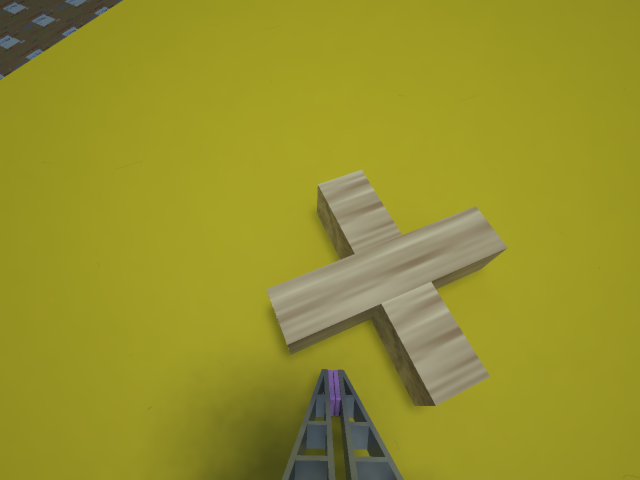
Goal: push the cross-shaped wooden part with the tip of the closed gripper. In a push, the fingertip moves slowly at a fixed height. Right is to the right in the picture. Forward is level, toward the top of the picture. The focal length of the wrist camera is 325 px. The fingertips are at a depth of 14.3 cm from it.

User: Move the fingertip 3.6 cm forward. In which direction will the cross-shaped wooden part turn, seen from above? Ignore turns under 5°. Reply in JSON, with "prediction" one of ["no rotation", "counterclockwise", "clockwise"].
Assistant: {"prediction": "clockwise"}

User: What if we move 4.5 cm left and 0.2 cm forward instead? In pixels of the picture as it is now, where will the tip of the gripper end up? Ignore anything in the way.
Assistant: (229, 371)
